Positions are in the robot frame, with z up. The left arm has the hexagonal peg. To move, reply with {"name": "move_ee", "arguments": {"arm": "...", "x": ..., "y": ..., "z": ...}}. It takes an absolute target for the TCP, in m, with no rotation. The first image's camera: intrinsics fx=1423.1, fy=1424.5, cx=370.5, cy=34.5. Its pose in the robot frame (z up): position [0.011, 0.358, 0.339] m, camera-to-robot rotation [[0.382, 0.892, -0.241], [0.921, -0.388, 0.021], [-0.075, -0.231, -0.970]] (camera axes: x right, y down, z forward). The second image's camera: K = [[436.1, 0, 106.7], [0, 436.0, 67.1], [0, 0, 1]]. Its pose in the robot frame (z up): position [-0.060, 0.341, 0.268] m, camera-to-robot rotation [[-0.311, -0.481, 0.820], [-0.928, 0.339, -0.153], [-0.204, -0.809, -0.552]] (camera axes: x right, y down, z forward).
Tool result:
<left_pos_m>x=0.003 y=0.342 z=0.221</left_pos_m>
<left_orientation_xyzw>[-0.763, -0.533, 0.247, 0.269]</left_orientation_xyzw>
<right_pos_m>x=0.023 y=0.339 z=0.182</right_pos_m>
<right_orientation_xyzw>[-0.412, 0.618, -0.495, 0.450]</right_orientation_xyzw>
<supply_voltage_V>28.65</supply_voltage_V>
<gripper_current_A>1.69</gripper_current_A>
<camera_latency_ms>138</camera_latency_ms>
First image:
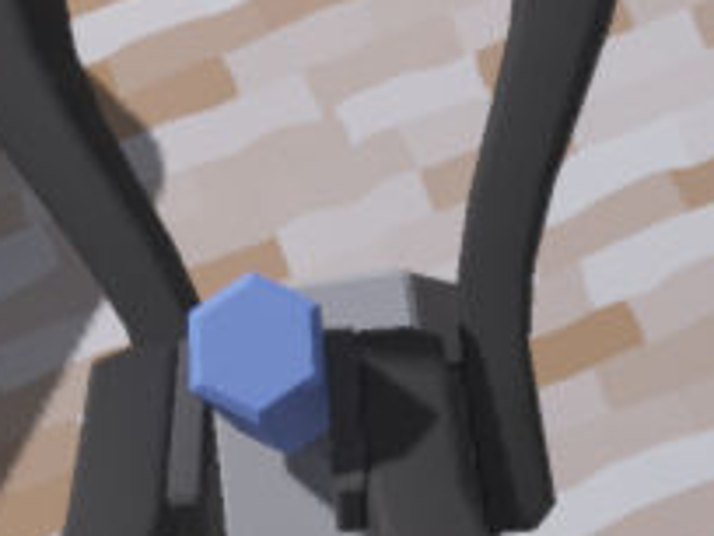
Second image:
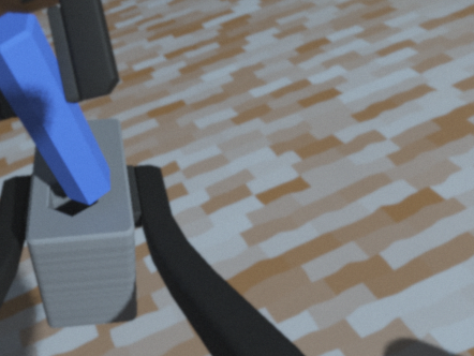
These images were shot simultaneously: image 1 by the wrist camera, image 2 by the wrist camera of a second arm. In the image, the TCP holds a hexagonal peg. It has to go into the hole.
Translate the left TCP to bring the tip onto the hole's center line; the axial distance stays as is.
{"name": "move_ee", "arguments": {"arm": "left", "x": 0.004, "y": 0.346, "z": 0.222}}
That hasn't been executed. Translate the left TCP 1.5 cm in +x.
{"name": "move_ee", "arguments": {"arm": "left", "x": 0.018, "y": 0.342, "z": 0.221}}
